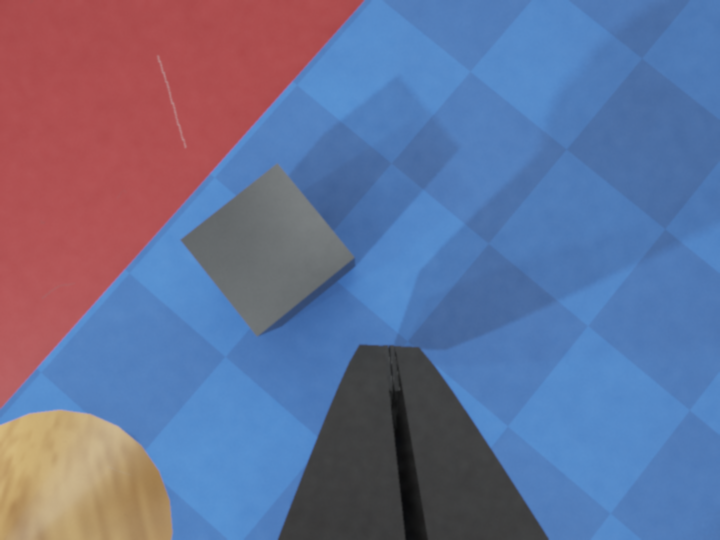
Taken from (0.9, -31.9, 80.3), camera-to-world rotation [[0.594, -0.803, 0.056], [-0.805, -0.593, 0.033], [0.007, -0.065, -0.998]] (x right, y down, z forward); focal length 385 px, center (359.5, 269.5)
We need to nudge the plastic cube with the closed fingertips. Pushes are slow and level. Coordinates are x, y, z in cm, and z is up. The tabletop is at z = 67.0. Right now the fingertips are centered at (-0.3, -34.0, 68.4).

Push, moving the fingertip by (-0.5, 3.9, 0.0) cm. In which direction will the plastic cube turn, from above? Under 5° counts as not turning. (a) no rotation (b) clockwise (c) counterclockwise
b
